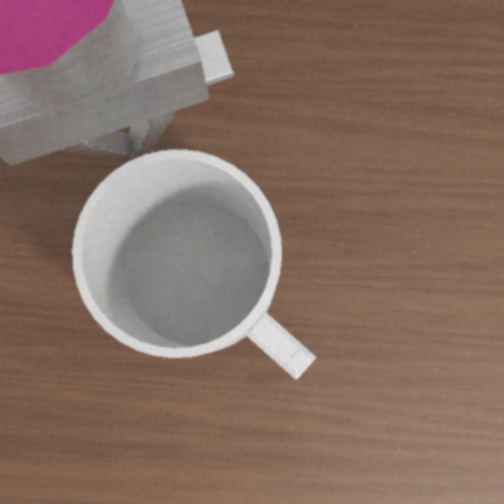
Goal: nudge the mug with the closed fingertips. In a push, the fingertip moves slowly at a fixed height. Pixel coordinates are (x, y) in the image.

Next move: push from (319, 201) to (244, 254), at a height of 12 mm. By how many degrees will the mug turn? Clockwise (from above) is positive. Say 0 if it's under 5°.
0
